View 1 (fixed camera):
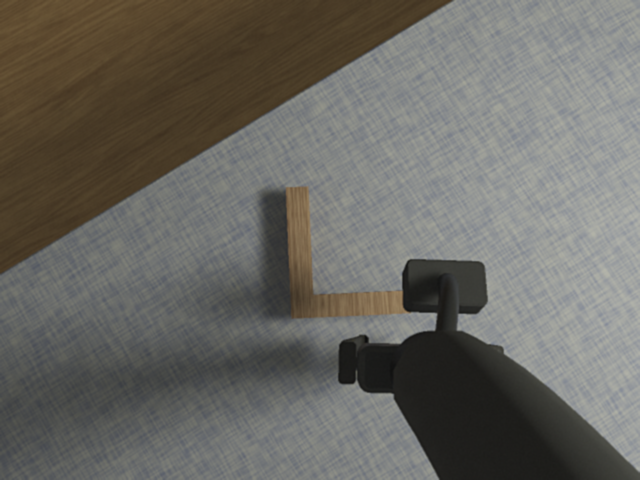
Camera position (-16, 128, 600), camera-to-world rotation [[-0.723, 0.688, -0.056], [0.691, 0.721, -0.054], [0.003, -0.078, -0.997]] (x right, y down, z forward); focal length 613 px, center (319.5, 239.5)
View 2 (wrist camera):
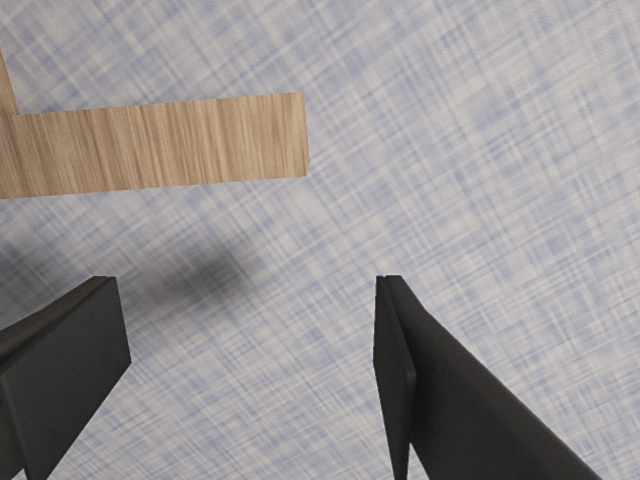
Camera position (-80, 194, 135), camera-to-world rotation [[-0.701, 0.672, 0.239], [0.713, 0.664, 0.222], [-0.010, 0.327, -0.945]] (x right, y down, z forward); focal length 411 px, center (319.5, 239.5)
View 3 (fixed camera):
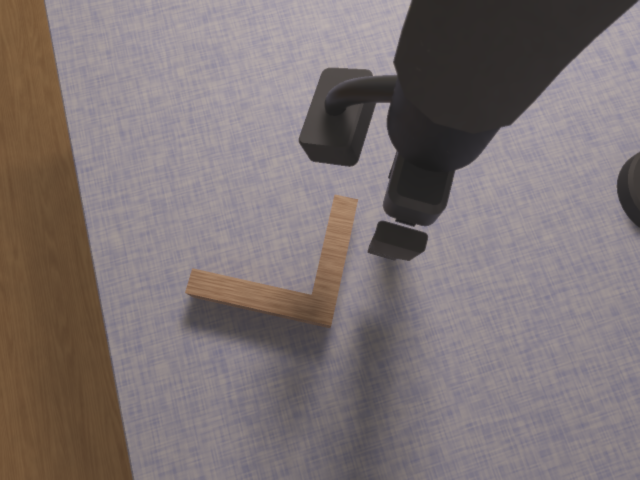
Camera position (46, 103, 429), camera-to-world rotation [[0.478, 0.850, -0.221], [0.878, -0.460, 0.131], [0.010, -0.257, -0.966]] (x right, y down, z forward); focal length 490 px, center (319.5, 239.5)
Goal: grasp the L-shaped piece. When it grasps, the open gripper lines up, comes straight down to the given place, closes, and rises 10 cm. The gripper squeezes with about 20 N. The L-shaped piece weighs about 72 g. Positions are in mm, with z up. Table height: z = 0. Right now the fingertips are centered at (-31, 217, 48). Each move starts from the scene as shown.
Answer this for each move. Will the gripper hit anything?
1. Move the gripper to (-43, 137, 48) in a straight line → No.
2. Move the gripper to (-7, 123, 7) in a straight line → Yes.
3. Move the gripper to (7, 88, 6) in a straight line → Yes.
